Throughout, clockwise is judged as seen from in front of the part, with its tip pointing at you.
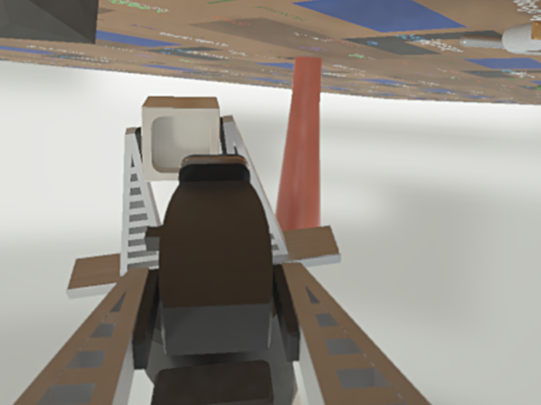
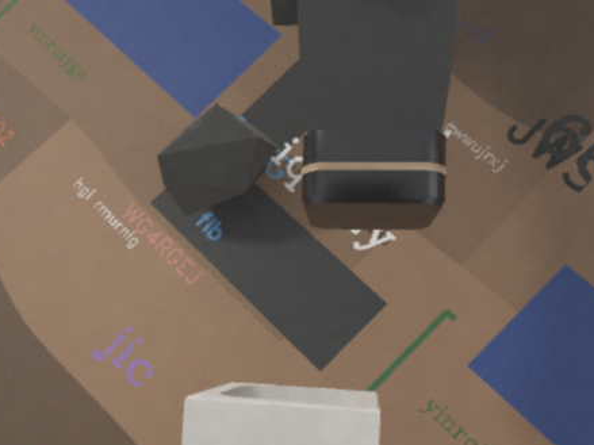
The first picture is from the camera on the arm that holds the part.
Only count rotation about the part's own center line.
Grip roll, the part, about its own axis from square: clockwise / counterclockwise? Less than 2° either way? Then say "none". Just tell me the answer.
none
